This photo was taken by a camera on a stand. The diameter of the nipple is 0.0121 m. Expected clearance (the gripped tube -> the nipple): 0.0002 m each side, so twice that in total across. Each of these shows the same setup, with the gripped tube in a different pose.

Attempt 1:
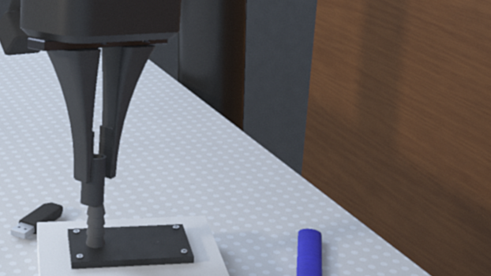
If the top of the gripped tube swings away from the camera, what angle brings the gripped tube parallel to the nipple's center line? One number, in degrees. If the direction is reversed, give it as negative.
-11
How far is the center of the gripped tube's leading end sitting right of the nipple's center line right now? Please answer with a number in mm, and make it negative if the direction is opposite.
-2.6
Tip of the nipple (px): (96, 203)
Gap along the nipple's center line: 1.5 mm

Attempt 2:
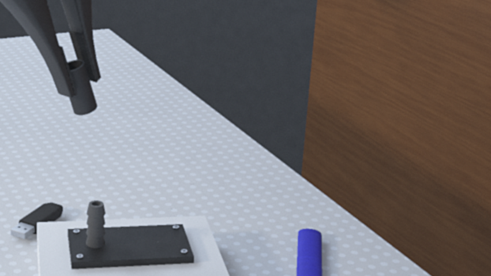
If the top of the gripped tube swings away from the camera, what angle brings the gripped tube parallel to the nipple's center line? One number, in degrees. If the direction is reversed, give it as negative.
6
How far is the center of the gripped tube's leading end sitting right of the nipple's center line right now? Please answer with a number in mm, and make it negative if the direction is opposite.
-7.3
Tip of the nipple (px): (96, 203)
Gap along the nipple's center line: 65.9 mm

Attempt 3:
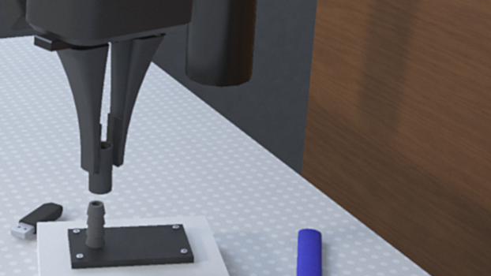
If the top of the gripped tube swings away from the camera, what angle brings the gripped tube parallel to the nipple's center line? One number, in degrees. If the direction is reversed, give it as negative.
0
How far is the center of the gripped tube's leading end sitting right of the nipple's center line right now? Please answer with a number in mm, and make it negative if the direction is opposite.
2.4
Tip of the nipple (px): (96, 203)
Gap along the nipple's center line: 11.1 mm

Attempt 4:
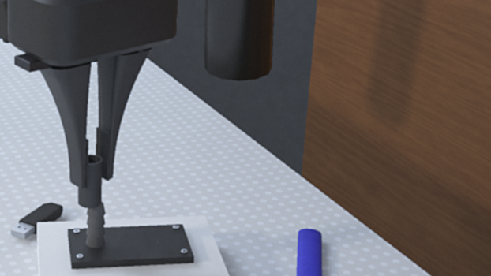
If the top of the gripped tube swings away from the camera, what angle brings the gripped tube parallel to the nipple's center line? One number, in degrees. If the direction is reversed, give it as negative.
0
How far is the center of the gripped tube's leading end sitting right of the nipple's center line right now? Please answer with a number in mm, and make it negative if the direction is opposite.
-4.1
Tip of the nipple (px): (96, 203)
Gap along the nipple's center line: 1.7 mm

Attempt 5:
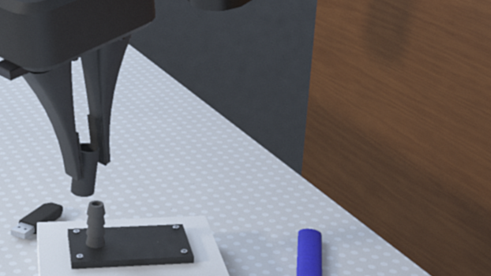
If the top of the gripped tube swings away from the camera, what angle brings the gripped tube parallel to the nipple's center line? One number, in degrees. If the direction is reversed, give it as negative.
1
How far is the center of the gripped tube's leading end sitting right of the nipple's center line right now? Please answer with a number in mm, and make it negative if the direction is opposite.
-8.7
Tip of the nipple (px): (96, 203)
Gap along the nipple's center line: 11.5 mm

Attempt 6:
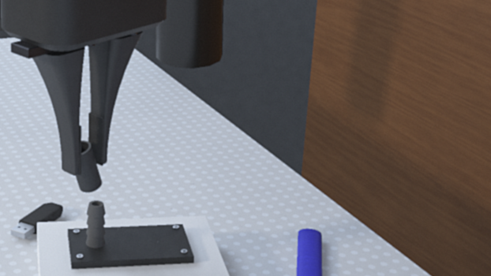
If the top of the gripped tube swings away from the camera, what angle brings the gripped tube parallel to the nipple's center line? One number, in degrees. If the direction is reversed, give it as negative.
13
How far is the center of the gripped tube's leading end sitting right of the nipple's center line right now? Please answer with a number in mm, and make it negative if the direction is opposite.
-3.5
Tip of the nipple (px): (96, 203)
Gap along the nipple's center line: 10.7 mm

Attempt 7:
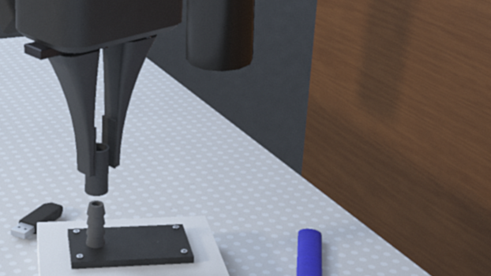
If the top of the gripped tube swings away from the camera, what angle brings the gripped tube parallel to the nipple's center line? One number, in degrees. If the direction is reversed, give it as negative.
0
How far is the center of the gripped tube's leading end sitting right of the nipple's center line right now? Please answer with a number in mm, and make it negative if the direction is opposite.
0.0
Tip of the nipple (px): (96, 203)
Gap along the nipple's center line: 8.7 mm

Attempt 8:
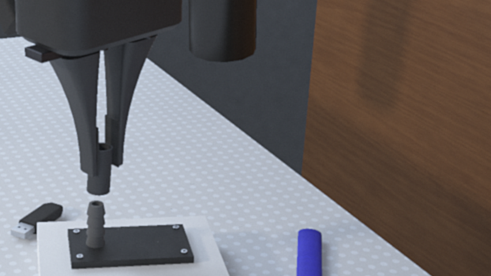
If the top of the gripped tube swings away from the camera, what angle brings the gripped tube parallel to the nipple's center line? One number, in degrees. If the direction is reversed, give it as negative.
-2
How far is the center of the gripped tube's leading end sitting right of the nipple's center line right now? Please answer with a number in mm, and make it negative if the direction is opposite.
1.1
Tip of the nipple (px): (96, 203)
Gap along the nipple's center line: 7.5 mm
